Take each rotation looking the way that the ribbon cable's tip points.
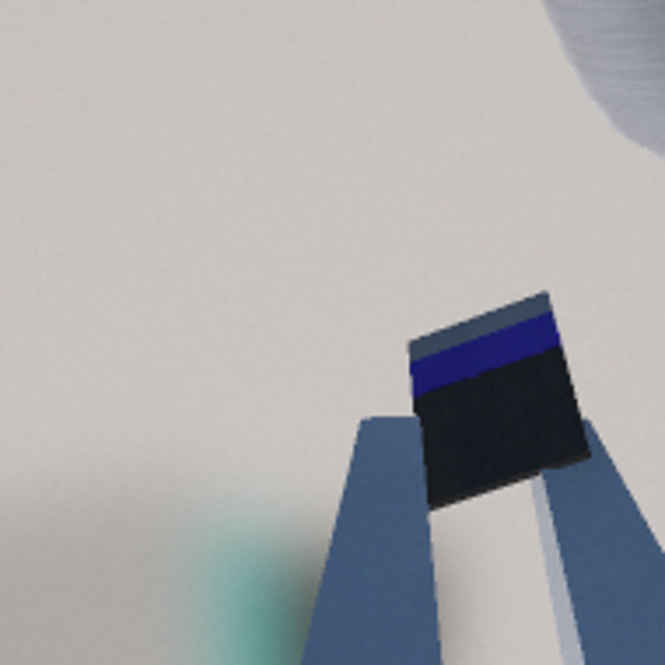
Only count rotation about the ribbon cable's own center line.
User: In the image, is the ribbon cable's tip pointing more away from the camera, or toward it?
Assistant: away

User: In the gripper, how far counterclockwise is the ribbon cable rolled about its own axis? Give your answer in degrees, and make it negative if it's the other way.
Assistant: 23.2
